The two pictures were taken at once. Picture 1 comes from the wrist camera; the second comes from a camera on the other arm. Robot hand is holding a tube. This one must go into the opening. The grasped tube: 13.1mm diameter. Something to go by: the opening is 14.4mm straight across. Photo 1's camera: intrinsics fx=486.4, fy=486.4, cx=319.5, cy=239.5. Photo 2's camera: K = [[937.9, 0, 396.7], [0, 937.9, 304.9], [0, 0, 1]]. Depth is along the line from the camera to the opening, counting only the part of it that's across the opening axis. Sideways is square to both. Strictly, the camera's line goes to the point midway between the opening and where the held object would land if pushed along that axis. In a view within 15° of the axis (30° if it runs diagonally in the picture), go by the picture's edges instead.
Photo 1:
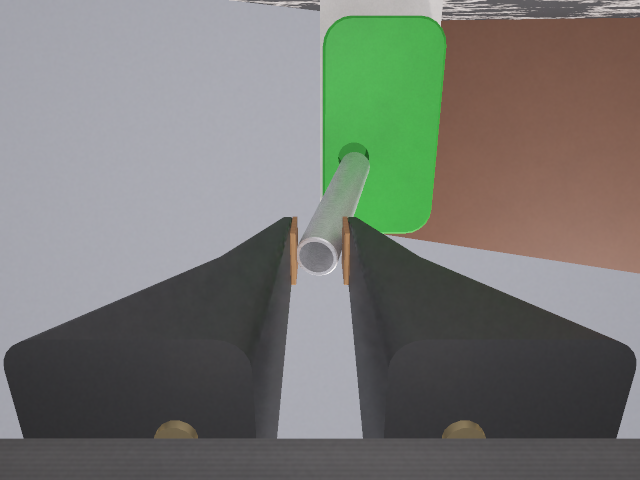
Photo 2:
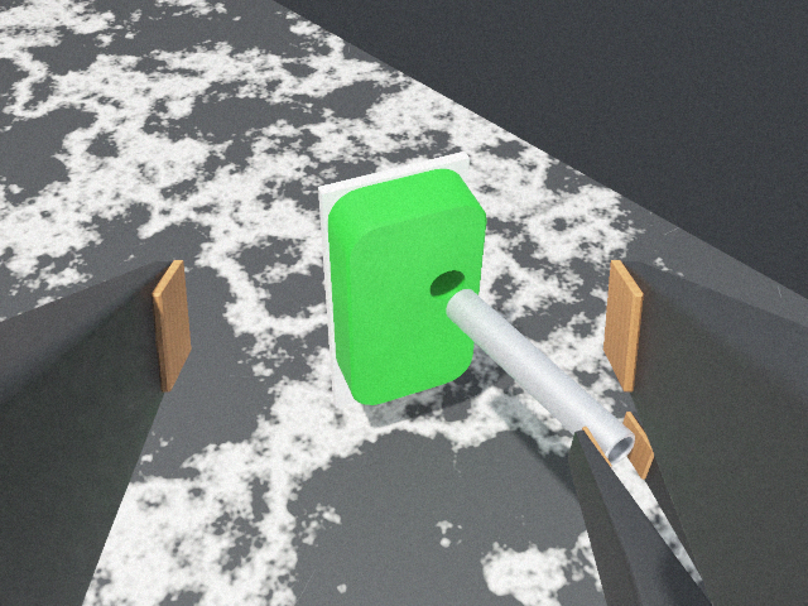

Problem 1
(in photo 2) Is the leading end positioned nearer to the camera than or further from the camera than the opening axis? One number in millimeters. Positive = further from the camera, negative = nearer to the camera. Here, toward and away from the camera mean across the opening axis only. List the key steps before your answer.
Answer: Photo 2: leading end at (460, 304), opening at (447, 285)
Photo 1: leading end at (355, 166), opening at (353, 157)
Let g be the gap along the axis, d the offset away from photo 2's camera, and s the offset to the right in photo 2
s ≈ 0.5 mm
In photo 2 it looks 8.4 mm out along the axis: 0.78 g + 0.63 d = 8.4
In photo 1 it looks 3.7 mm out along the axis: 0.23 g - 0.97 d + 0.12 s = 3.7
Solving: g = 11.6 mm, d = -1.0 mm
Answer: -1.0
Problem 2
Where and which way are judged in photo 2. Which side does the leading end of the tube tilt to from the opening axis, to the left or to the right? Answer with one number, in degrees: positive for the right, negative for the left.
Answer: -13
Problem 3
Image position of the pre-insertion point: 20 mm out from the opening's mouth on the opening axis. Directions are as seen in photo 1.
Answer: (356, 168)
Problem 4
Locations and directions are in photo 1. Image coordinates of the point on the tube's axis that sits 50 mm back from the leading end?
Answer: (335, 212)
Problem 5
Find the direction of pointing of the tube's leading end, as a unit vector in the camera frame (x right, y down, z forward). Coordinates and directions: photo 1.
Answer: [0.20, -0.46, 0.86]
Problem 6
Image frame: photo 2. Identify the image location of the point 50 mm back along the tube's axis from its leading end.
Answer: (550, 386)
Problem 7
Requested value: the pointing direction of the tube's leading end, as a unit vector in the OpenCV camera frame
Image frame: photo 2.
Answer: [-0.55, -0.54, 0.64]
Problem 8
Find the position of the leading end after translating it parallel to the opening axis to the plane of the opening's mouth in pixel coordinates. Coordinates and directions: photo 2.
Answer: (447, 282)
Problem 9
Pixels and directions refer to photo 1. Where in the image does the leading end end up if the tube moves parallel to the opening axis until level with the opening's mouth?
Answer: (353, 160)
